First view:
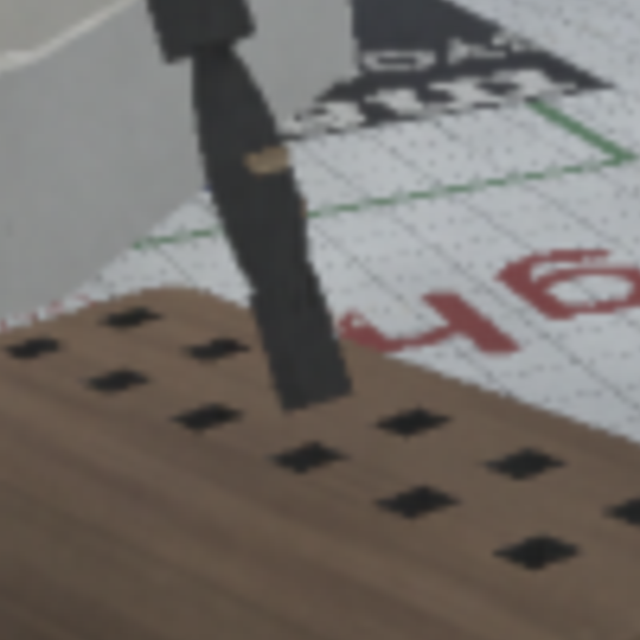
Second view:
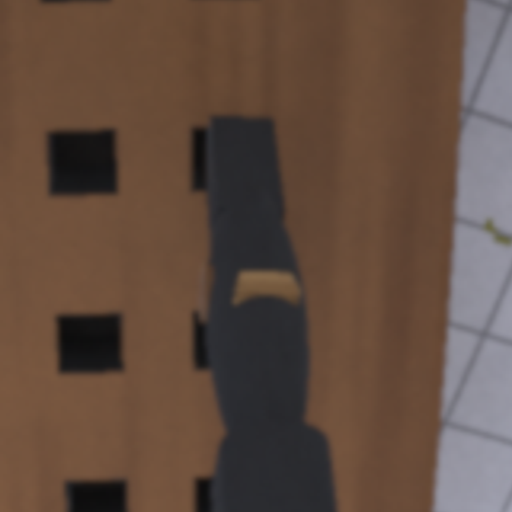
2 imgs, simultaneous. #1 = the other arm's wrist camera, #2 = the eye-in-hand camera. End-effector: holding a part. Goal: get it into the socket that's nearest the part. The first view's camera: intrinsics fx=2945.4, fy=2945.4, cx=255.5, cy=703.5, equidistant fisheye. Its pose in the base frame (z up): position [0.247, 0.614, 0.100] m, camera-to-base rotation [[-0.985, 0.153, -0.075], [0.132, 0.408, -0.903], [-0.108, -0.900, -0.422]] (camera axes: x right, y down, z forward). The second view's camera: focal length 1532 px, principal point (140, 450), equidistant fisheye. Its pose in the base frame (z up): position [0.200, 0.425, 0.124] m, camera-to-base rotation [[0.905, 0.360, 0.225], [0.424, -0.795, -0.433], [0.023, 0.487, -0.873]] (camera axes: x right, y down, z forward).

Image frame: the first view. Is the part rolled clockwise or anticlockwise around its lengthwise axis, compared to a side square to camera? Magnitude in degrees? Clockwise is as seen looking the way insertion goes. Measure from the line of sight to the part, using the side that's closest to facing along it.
Hard to tell from this view: somewhere between 18° anticlockwise and 71° anticlockwise. A closer look or another angle would help.

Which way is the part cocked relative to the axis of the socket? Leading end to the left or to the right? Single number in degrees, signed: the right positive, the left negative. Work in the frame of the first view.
11

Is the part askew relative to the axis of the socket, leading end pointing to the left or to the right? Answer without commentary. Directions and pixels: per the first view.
right

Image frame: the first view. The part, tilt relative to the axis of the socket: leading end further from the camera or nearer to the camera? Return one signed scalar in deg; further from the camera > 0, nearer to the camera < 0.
-18

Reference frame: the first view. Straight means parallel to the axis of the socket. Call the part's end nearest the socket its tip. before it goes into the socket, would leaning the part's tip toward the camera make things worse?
yes

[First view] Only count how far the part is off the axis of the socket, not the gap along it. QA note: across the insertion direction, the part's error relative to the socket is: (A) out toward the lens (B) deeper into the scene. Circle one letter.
A

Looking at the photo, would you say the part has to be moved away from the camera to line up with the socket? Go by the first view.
Yes

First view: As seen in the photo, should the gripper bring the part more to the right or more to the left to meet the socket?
It should bring it more to the left.

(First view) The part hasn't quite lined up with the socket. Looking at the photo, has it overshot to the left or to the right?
It has overshot to the right.
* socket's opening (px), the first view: (307, 457)
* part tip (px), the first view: (318, 404)
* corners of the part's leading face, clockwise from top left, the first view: (282, 414), (330, 399), (354, 393), (306, 408)
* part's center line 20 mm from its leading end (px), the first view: (243, 156)
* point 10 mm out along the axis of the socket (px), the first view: (294, 337)
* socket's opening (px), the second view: (225, 158)
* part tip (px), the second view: (238, 139)
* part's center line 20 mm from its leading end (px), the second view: (259, 352)
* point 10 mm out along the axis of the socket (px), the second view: (237, 206)
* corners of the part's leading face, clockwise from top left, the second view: (209, 113), (273, 116), (266, 165), (203, 162)
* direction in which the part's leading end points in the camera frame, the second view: [-0.02, -0.77, 0.64]
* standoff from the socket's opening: 5.4 mm
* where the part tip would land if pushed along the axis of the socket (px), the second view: (232, 117)
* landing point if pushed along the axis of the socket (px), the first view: (325, 468)

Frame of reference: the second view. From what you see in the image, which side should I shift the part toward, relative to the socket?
The left

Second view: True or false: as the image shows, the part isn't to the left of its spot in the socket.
True
